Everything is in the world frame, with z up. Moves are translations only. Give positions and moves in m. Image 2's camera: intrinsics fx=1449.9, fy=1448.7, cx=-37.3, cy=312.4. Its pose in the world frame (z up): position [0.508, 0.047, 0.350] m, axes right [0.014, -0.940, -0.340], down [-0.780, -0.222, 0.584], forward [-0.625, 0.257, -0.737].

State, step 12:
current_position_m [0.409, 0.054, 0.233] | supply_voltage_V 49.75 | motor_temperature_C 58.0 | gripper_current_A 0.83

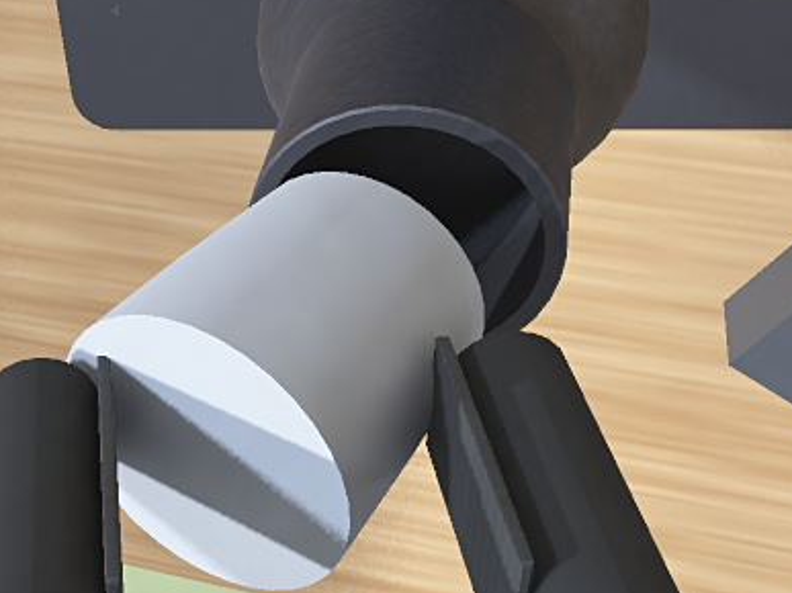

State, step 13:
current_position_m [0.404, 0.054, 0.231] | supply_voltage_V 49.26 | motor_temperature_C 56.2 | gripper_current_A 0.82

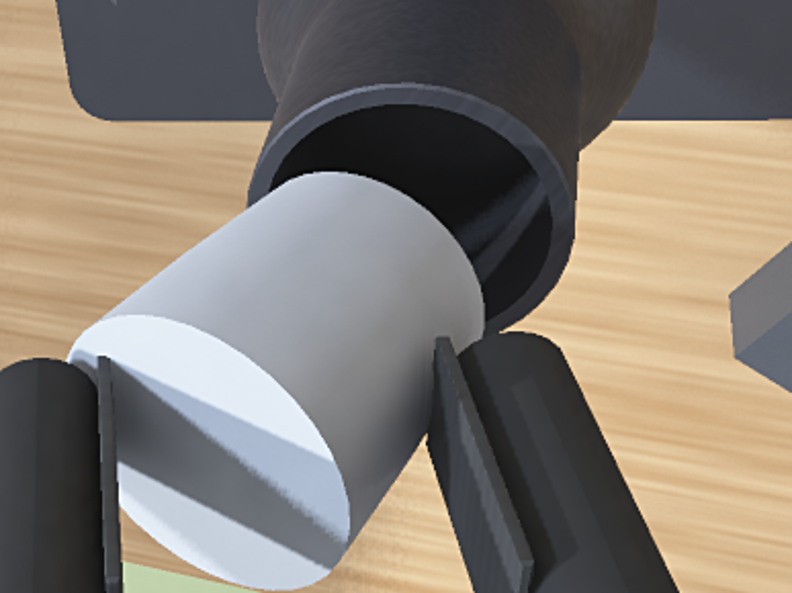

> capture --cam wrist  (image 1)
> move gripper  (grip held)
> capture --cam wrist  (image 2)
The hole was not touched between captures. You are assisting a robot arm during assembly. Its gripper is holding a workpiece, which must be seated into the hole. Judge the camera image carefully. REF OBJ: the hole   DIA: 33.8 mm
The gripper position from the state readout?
[0.404, 0.054, 0.231]
